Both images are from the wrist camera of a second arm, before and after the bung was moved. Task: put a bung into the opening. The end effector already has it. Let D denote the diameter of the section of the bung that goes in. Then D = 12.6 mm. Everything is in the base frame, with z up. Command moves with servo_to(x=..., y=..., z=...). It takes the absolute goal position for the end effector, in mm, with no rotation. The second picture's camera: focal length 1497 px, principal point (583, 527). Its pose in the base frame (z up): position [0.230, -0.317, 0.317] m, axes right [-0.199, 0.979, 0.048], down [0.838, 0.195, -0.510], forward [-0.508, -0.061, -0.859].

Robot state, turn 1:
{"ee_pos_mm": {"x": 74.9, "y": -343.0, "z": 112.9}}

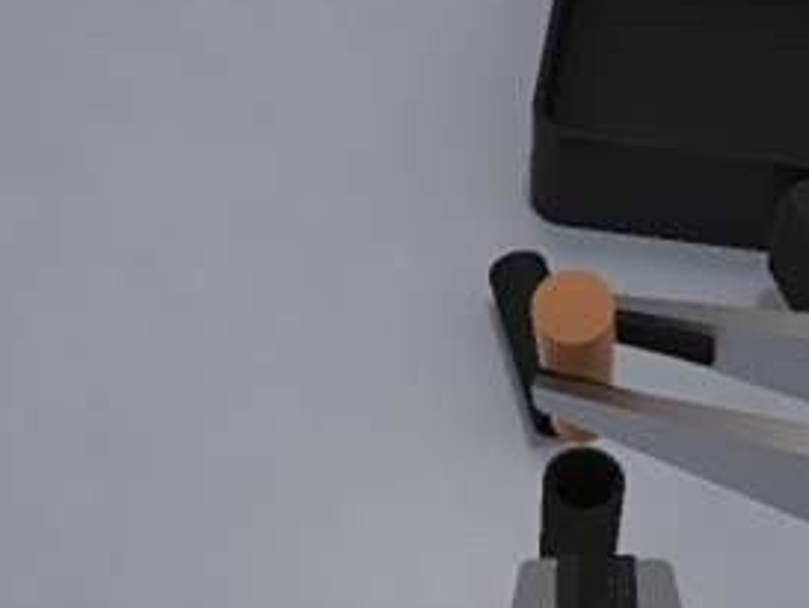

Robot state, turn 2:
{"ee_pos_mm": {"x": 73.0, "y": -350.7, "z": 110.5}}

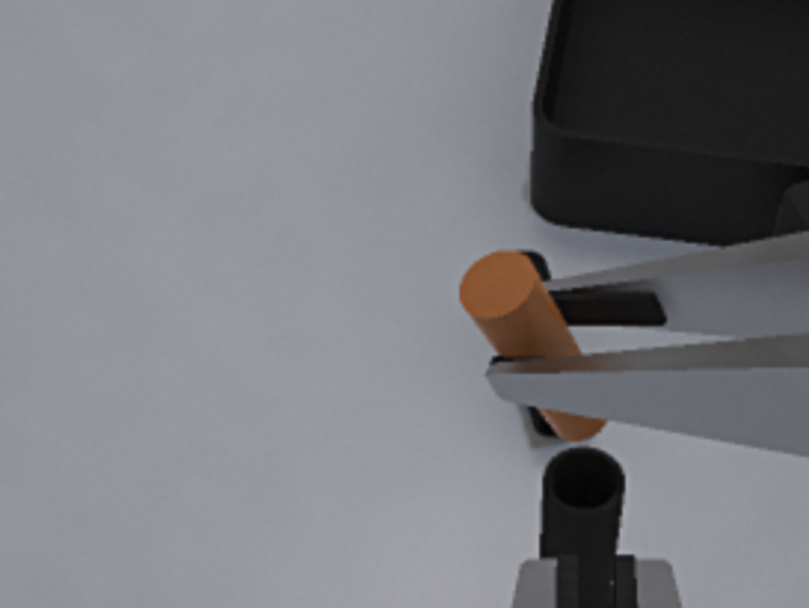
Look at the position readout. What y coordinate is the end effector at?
-350.7 mm
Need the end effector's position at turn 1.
{"x": 74.9, "y": -343.0, "z": 112.9}
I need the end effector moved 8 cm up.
servo_to(x=73.0, y=-350.7, z=190.5)
